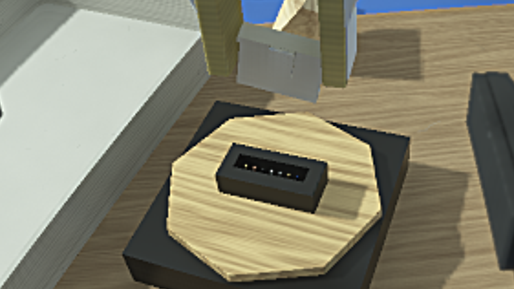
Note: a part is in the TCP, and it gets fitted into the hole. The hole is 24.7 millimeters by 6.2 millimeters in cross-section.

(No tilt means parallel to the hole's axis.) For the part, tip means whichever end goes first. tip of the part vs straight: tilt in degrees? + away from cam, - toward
+13.4°
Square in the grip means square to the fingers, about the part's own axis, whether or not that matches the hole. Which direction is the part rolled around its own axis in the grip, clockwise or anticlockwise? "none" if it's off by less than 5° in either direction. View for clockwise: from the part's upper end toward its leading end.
none
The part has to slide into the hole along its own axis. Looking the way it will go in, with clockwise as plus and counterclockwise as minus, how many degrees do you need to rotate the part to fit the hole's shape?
+5.9°
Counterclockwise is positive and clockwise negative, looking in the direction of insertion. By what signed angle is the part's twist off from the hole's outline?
+5.9°
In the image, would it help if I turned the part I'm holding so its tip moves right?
Yes
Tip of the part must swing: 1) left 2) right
2
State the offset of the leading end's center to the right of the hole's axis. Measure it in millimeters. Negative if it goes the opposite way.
6
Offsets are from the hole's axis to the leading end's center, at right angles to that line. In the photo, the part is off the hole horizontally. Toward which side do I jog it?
The left side
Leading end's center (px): [278, 86]
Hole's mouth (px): [270, 167]
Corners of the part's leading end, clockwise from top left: [242, 69], [320, 89], [315, 104], [236, 83]
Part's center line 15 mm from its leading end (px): [283, 53]
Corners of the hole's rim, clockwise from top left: [239, 153], [309, 168], [303, 182], [232, 166]
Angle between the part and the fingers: 16.1°
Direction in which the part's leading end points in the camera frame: [-0.15, 0.56, 0.82]
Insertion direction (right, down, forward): [0.04, 0.72, 0.69]
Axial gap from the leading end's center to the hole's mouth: 33 mm
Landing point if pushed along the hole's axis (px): [287, 163]
